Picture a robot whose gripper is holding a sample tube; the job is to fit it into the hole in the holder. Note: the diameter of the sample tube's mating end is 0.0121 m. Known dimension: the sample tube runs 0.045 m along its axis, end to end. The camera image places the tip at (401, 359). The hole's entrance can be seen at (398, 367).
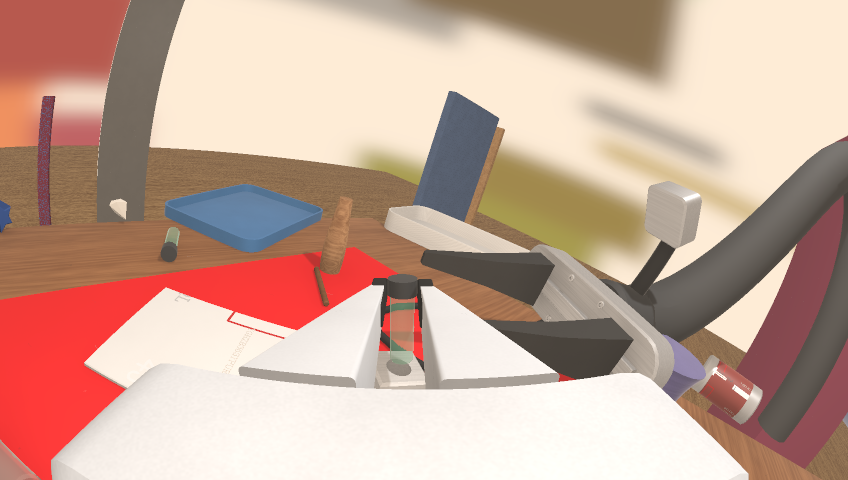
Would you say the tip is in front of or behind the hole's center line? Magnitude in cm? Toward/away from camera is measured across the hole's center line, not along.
behind, 0.1 cm
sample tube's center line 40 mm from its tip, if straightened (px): (424, 295)
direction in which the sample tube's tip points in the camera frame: [-0.03, 0.98, 0.21]
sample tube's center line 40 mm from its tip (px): (402, 288)
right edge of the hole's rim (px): (411, 371)
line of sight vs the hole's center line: 52°
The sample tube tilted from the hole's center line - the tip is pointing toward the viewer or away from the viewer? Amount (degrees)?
toward, 4°
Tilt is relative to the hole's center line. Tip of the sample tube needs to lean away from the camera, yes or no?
Yes
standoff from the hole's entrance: 0.5 cm
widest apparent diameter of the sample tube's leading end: 21 px
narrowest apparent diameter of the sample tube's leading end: 10 px
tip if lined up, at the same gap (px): (401, 360)
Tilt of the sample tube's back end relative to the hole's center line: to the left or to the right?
left
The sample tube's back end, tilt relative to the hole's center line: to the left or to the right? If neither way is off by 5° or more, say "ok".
left
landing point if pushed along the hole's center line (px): (399, 365)
